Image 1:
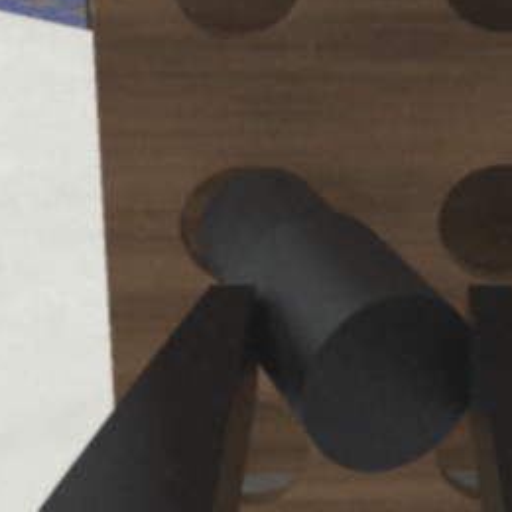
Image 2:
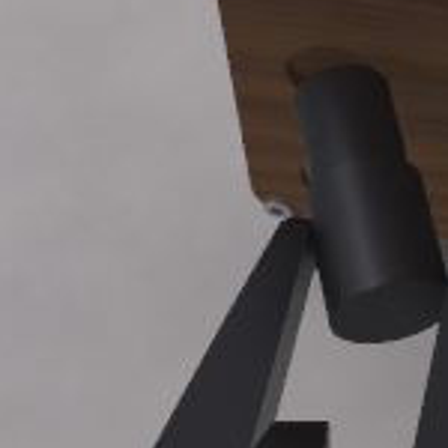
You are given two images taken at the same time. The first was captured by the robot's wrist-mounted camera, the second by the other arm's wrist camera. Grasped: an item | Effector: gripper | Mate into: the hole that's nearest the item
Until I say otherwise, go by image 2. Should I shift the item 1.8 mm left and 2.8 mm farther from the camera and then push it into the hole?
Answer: No. Tilt the item's rear end 21.4 degrees left and 4.3 degrees farther from the camera, pivoting on its tip. Then make that move, and push it straight in.
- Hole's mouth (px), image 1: (244, 227)
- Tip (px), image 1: (258, 225)
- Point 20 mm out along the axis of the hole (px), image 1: (233, 293)
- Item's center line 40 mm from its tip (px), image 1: (376, 365)
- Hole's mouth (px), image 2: (333, 76)
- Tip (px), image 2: (340, 92)
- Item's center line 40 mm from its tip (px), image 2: (386, 289)
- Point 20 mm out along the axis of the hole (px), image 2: (311, 169)
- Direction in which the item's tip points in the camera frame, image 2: [-0.22, -0.80, 0.56]
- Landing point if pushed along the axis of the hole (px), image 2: (345, 70)
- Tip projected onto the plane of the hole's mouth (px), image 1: (260, 210)
